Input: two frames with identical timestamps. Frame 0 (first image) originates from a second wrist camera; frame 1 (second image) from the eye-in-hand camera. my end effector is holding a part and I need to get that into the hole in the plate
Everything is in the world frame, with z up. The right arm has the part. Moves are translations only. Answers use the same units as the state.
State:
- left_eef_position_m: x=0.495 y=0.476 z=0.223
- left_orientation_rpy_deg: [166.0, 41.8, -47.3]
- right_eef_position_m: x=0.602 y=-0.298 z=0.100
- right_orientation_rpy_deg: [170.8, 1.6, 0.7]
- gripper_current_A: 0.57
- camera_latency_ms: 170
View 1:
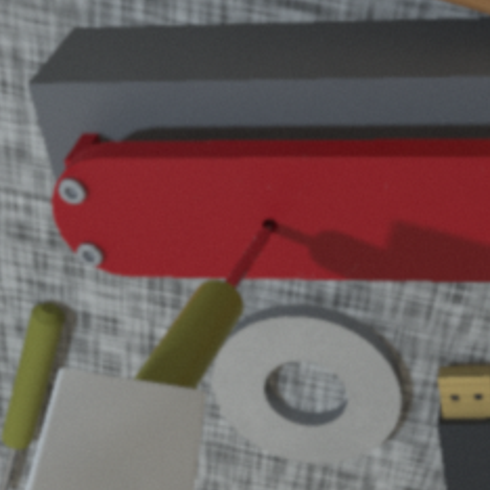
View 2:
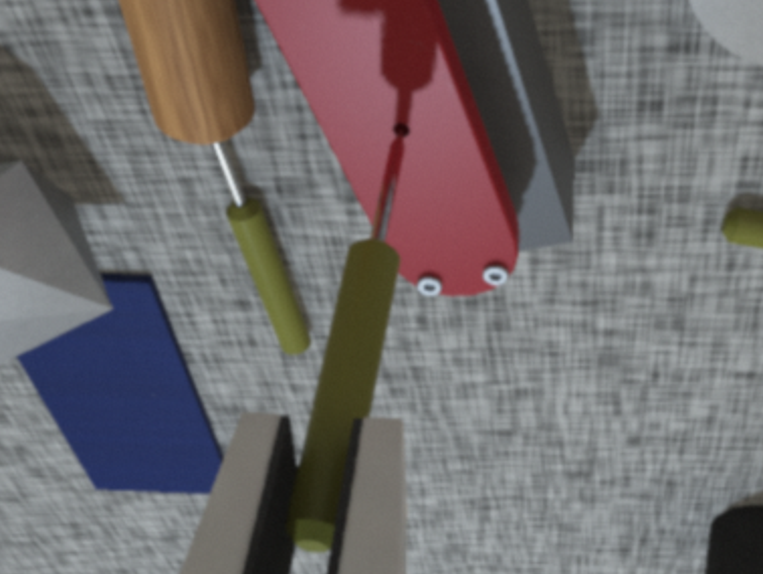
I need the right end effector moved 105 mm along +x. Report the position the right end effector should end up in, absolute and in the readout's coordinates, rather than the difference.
x=0.707 y=-0.298 z=0.100

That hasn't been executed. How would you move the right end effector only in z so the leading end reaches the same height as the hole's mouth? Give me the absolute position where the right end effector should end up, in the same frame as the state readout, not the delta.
x=0.602 y=-0.298 z=0.100
